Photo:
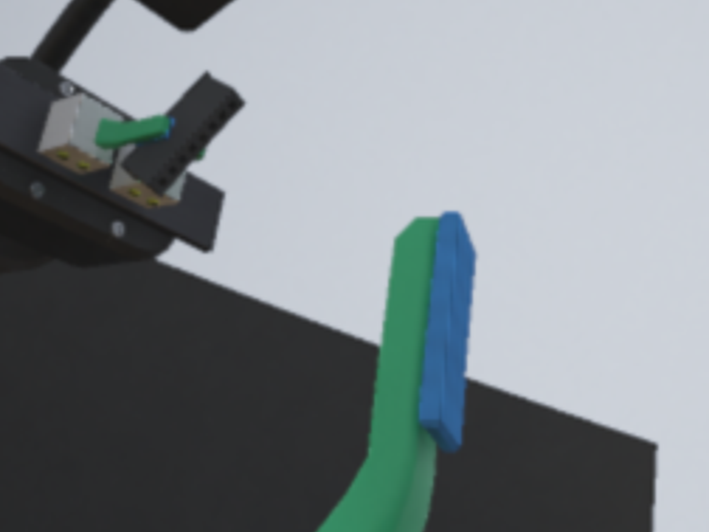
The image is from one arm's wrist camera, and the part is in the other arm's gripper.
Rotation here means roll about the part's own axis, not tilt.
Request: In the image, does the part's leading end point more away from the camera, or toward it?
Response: toward
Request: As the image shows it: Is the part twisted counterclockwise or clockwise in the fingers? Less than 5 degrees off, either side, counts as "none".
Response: clockwise
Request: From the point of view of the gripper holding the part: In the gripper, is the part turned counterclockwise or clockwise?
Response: counterclockwise
